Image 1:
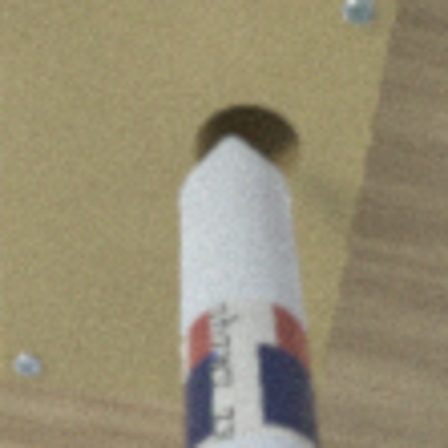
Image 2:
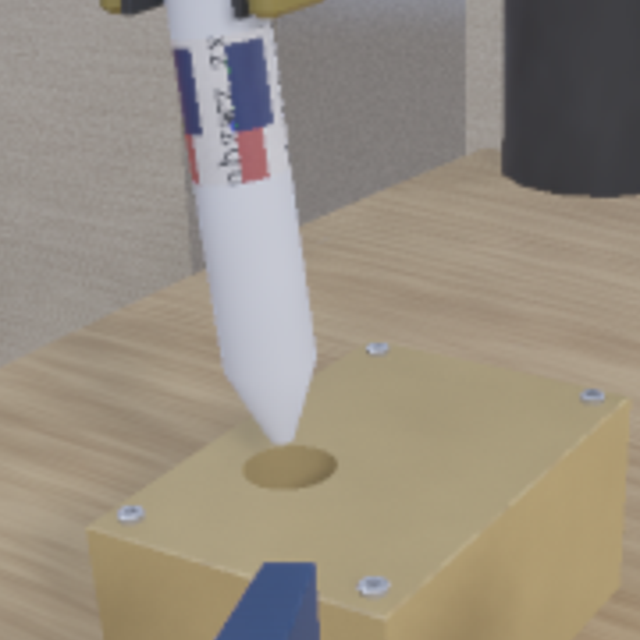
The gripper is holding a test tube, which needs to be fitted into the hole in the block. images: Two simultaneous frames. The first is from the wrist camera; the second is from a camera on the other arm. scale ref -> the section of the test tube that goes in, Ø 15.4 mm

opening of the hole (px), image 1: (248, 149)
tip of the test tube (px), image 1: (231, 148)
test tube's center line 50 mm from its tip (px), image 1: (246, 366)
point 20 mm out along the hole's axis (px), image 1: (240, 221)
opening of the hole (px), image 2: (289, 467)
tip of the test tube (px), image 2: (282, 439)
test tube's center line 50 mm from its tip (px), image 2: (238, 151)
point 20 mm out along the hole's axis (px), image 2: (282, 362)
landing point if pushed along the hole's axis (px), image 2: (285, 482)
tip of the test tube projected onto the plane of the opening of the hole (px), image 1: (234, 120)
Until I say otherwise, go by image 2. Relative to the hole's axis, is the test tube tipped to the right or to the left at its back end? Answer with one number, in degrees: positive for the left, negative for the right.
+5
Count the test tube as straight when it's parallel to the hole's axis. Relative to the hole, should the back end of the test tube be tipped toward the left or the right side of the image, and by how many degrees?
Toward the right side, 5 degrees
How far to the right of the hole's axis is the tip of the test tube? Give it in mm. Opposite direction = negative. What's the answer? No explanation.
-0.9
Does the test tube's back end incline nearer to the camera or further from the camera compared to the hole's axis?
further
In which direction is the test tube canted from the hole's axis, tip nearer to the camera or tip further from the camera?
nearer
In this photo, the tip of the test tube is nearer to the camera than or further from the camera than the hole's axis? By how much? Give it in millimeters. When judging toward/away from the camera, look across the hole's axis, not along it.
nearer, 5.5 mm
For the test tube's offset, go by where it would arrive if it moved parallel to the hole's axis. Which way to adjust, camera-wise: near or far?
Far.
